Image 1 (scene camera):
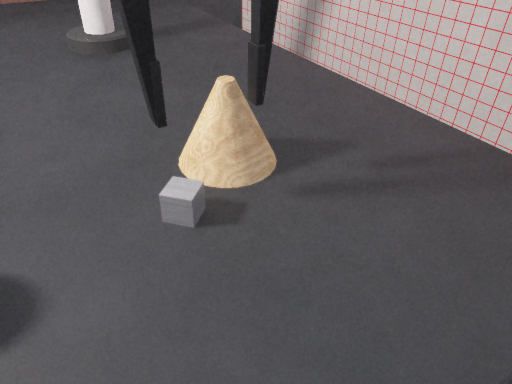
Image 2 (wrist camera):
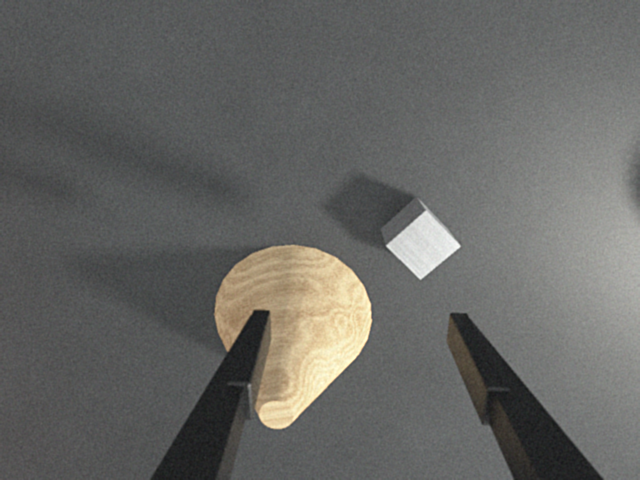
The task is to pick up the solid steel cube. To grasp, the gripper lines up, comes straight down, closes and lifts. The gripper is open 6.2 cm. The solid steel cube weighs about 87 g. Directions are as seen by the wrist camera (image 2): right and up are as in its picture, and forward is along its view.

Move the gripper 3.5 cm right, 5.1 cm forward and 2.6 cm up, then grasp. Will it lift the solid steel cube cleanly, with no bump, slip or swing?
No.

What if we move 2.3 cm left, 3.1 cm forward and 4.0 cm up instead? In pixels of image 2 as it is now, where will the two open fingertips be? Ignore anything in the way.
[225, 216] and [371, 217]

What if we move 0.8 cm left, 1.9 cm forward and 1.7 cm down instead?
[256, 358] and [412, 361]

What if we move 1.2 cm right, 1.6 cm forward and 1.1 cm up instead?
[306, 288] and [466, 291]

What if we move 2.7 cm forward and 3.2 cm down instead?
[278, 389] and [428, 392]
